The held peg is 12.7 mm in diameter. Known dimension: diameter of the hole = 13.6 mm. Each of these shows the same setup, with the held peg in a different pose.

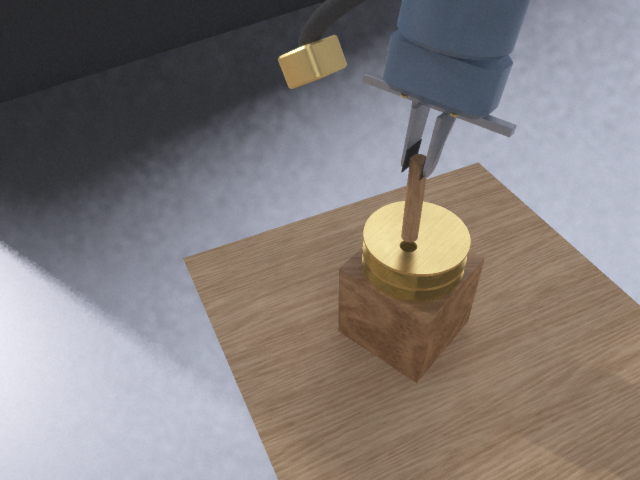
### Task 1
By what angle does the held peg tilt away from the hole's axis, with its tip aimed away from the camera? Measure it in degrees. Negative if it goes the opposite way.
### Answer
0
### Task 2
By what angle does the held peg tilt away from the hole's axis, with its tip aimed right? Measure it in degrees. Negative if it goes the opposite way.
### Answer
0
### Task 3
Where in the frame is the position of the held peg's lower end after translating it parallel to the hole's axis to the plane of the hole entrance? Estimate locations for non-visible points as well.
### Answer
[408, 246]

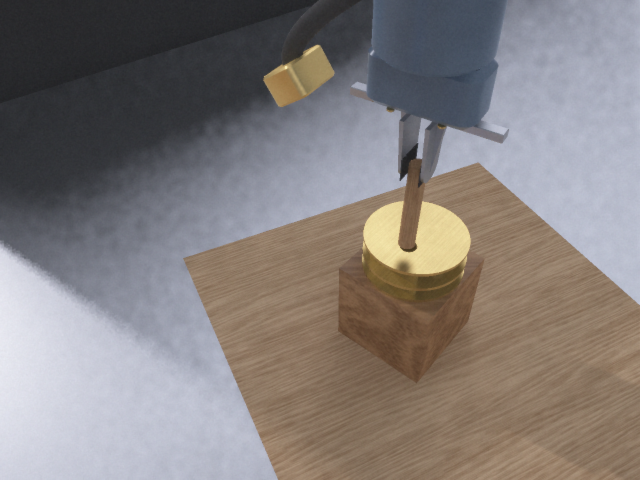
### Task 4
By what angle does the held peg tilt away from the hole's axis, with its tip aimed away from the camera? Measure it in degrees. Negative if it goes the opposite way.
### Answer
-2
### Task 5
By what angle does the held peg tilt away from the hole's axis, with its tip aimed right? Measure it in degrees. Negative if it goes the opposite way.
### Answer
-1
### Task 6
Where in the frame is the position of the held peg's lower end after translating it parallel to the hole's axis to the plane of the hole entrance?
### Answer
[404, 254]

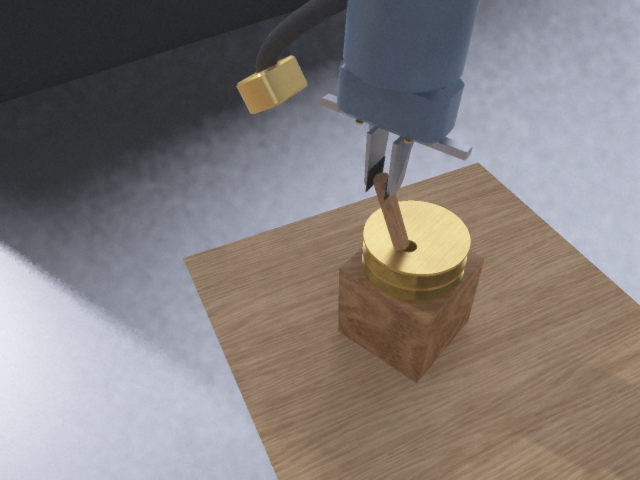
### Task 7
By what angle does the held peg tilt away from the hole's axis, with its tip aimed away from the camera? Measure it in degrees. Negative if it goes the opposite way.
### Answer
9
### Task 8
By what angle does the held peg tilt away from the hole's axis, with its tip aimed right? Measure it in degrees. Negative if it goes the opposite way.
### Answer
14
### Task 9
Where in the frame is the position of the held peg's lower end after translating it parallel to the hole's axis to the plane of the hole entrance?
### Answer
[401, 247]

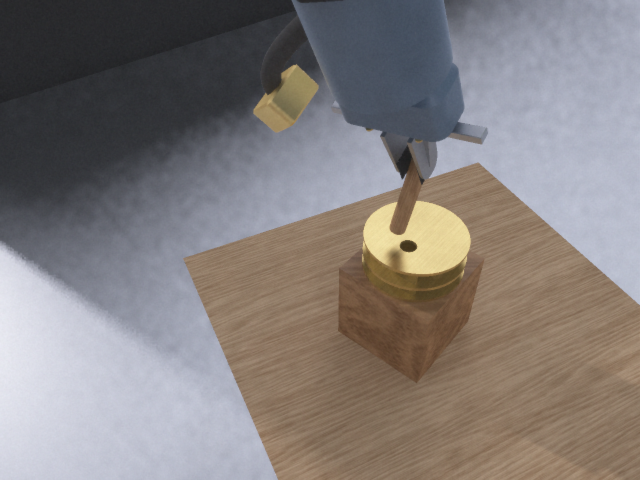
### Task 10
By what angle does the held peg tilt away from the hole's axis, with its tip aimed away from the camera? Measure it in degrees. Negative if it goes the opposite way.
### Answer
4
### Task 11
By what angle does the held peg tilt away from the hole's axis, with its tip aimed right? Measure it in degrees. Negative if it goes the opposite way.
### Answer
-9
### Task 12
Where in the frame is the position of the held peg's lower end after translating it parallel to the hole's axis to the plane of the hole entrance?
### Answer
[395, 241]

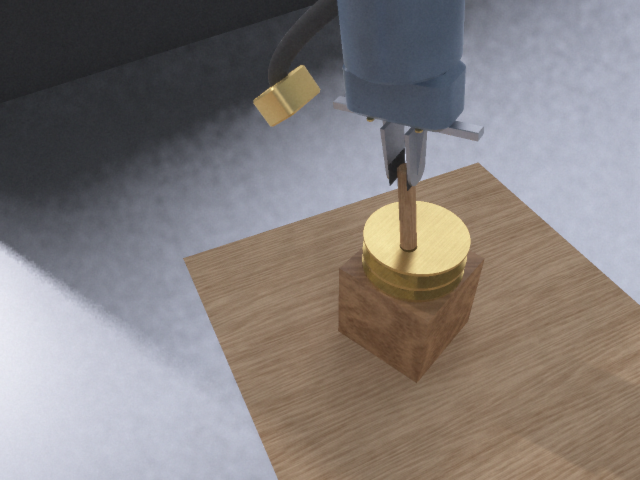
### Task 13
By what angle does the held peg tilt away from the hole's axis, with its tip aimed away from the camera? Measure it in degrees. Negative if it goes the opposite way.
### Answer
0
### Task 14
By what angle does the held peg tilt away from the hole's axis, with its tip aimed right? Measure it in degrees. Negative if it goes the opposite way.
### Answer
7
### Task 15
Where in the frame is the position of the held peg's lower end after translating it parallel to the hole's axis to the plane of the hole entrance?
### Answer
[408, 246]

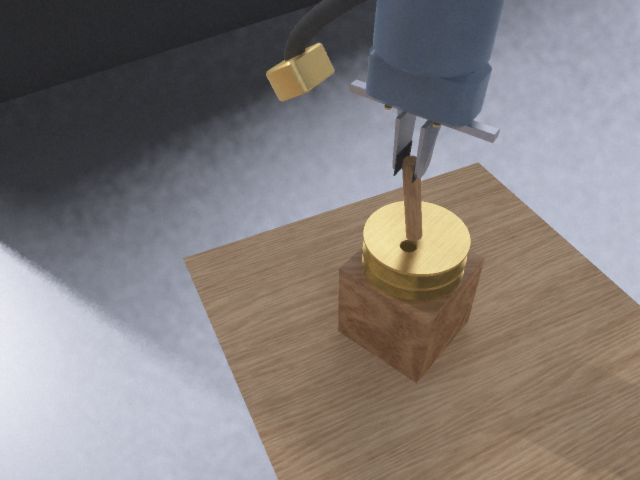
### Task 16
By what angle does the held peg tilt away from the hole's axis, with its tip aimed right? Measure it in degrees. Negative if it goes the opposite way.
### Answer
7
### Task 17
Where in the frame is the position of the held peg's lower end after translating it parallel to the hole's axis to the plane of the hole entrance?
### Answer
[413, 239]

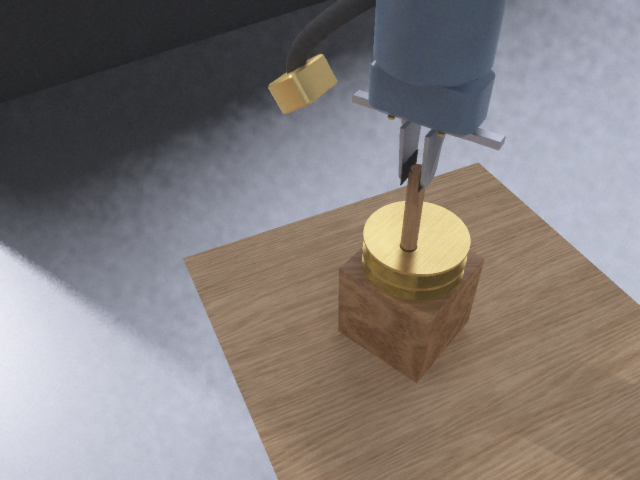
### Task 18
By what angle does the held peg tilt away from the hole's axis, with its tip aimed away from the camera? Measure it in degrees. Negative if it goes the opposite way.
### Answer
0
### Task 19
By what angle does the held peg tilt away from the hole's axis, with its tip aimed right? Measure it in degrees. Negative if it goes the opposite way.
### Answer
0
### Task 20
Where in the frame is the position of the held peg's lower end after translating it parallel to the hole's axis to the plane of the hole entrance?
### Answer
[408, 246]

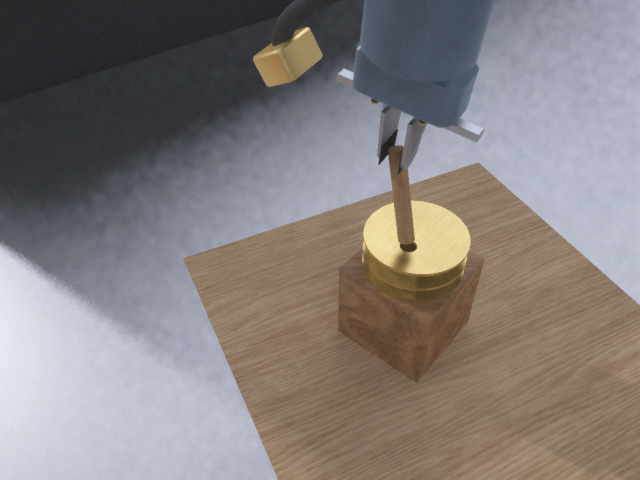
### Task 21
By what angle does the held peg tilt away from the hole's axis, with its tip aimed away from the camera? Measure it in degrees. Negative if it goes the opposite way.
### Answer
-17
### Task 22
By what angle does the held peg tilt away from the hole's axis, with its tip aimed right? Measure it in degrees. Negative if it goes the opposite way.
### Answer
12
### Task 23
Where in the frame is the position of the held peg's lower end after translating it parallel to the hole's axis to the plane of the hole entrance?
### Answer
[405, 249]
